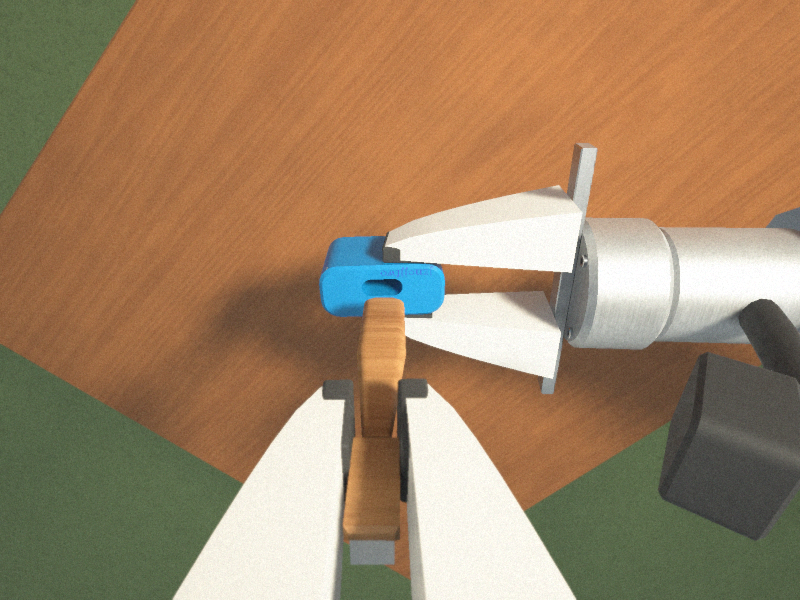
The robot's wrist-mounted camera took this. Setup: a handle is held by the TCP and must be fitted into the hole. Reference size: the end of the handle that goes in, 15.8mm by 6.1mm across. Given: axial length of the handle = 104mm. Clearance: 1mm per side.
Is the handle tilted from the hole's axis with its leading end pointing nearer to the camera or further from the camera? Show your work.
Leading end at (384, 301)
50 mm back along its center line: (380, 373)
If it were straight, that would be at (384, 380)
The difference has a component of 7.1 px nearer to the camera
At about 2.64 px/mm, that's 7.1 / 2.64 = 2.7 mm
Its tail end leans asin(2.7 / 50) = 3° that way, so its leading end points further from the camera
=> further
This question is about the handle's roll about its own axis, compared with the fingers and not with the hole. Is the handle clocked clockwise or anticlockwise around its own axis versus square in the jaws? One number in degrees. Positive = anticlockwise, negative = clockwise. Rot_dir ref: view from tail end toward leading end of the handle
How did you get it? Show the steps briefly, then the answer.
Across its leading end, its midline runs from (372, 301) to (396, 301)
Square in the fingers, that would run from (372, 301) to (396, 301)
So it's rolled about 0°
=> 0
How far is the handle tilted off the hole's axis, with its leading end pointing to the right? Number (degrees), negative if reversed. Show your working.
Leading end at (384, 301)
50 mm back along its center line: (380, 373)
If it were straight, that would be at (384, 380)
The difference has a component of 3.9 px to the left
At about 3.32 px/mm, that's 3.9 / 3.32 = 1.2 mm
Its tail end leans asin(1.2 / 50) = 1° that way, so its leading end points to the right
=> 1
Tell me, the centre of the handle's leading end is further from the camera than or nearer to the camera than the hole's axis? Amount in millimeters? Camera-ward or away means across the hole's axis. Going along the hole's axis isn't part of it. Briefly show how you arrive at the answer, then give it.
Leading end at (384, 301), hole at (382, 287)
Gap along the axis ≈ 16.2 mm
Pushed straight in, it lands at (384, 283)
Its miss has a component of 4.1 px nearer to the camera
Scale that way ≈ 2.07 px/mm
Offset = 4.1 / 2.07 = 2.0 mm
=> nearer, 2.0 mm
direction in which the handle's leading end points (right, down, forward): [-0.01, -0.43, 0.90]
